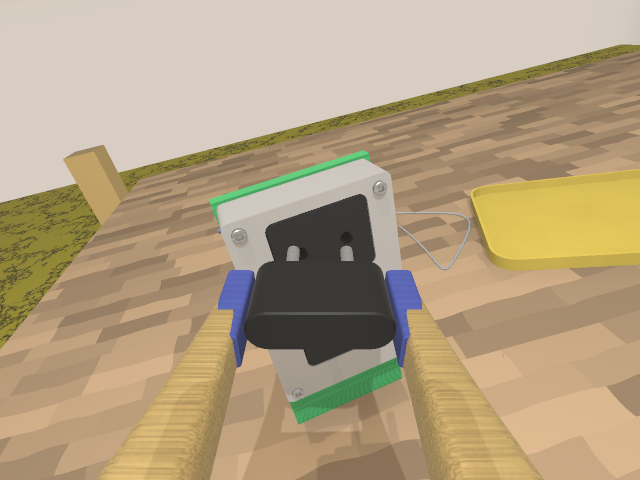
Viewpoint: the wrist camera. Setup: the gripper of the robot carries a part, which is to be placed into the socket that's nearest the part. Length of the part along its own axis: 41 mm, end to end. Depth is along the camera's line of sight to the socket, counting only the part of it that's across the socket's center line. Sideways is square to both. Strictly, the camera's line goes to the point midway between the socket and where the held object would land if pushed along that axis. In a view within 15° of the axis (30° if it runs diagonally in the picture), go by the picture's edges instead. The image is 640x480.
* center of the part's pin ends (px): [320, 250]
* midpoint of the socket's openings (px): [324, 245]
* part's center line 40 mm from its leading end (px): [320, 330]
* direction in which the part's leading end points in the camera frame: [0.00, -0.52, 0.86]
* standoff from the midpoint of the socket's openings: 0.010 m
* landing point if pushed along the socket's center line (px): [312, 238]
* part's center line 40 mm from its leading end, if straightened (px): [366, 316]
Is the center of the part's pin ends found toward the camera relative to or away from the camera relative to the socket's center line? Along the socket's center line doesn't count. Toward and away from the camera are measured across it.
toward
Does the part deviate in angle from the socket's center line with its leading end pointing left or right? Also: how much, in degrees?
right, 18°
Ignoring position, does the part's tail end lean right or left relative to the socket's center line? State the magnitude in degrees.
left, 18°
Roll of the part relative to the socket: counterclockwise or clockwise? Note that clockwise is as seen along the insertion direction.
clockwise
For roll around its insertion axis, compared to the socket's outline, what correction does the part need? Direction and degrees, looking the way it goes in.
Counterclockwise 12°
